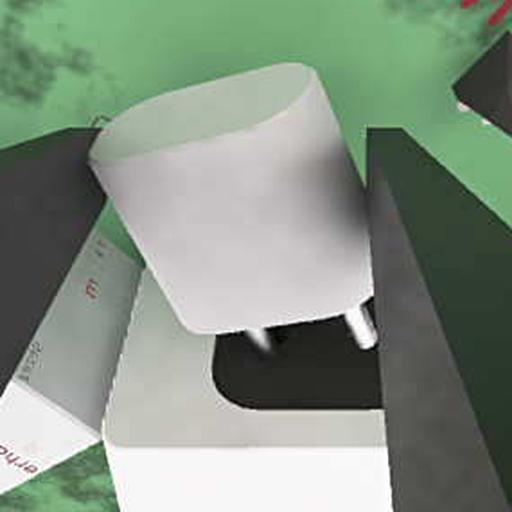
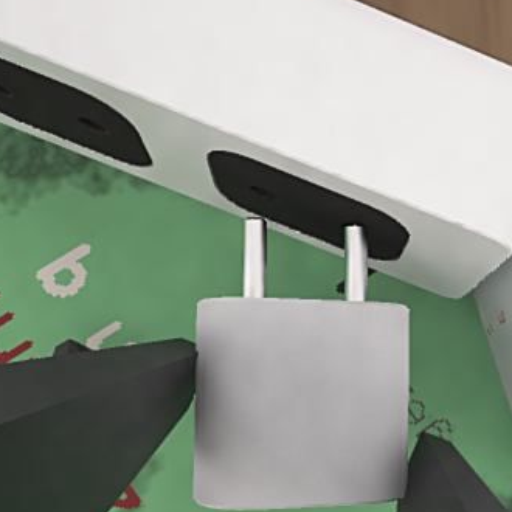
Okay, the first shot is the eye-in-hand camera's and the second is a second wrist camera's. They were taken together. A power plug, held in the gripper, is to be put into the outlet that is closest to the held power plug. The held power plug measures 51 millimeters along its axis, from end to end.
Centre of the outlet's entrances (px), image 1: (323, 334)
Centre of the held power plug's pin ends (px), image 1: (317, 348)
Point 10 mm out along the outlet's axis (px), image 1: (323, 296)
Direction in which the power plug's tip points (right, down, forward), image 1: [0.35, 0.85, 0.39]
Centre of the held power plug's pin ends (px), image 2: (306, 222)
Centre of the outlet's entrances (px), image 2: (308, 211)
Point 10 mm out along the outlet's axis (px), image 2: (289, 257)
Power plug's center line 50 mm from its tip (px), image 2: (303, 493)
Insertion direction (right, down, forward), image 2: [0.34, -0.92, 0.18]
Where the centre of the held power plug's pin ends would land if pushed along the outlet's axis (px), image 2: (314, 202)
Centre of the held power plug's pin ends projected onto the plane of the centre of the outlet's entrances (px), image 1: (317, 363)

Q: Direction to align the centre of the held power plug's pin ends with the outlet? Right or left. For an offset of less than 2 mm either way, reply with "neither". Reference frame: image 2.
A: neither

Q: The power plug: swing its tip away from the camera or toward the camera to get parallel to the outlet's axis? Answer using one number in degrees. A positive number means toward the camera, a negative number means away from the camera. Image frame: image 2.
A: -5

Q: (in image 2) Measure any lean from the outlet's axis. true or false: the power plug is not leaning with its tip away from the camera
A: true

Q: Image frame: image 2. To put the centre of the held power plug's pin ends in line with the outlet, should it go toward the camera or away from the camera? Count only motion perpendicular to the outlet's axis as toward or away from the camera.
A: Away

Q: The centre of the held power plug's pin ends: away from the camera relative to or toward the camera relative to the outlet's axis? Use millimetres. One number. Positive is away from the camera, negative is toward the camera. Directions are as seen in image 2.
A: -6.7

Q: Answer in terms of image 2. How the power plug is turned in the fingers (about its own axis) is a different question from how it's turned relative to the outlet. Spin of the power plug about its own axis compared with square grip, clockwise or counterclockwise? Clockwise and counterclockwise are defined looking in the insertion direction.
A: Clockwise

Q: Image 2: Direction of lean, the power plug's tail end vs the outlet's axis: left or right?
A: Right

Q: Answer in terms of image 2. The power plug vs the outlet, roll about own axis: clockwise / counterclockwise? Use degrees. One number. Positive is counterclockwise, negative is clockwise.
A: -10

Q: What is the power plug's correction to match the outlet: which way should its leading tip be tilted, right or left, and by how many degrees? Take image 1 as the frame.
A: Left, 20 degrees

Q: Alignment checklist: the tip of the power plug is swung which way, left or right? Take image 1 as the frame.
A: right
